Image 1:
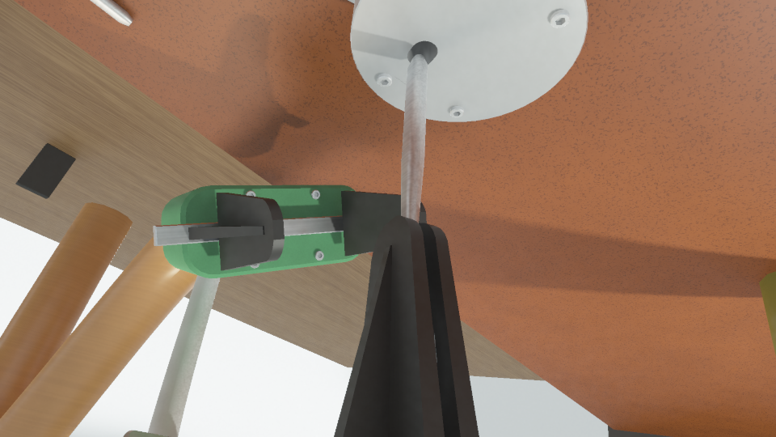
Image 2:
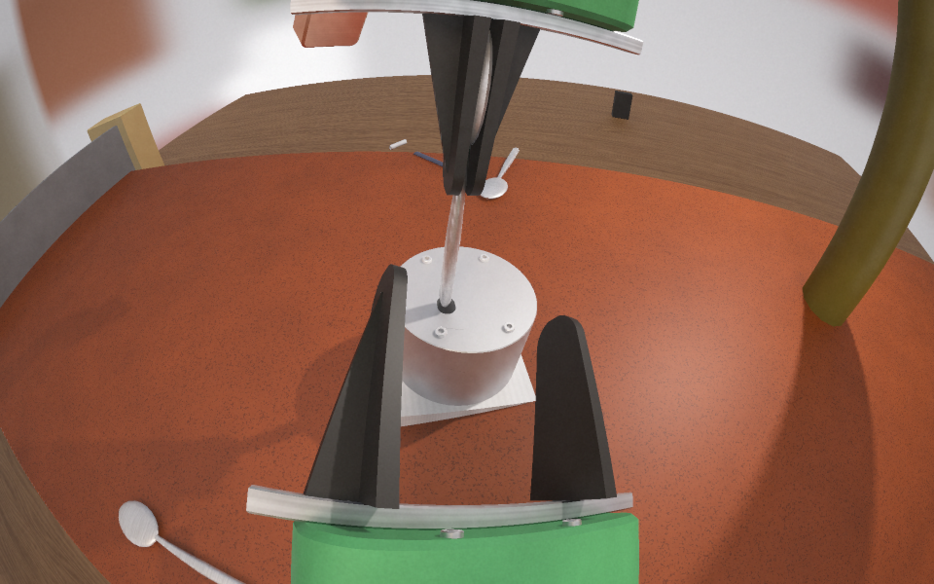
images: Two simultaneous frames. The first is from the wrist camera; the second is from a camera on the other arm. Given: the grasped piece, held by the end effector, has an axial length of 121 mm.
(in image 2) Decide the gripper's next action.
It's lined up and straight, so slide it straight in.
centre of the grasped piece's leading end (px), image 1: (417, 59)
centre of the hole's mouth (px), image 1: (422, 54)
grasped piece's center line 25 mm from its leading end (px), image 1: (414, 119)
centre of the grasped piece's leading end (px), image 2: (444, 303)
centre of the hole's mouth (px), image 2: (446, 305)
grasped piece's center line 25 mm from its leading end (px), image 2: (449, 263)
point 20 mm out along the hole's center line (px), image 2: (450, 274)
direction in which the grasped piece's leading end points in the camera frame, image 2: [-0.13, 0.71, 0.69]
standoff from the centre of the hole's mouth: 2.3 mm
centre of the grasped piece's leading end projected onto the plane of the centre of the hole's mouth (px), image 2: (443, 306)
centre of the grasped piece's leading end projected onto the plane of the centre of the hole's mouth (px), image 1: (417, 54)
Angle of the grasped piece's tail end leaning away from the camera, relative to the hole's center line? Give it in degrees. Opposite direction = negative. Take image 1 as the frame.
0
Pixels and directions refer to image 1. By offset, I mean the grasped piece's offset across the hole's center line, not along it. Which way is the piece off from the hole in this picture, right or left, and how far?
Left, 1.5 mm
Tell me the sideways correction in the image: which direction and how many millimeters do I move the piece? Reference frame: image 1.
Right, 1.5 mm
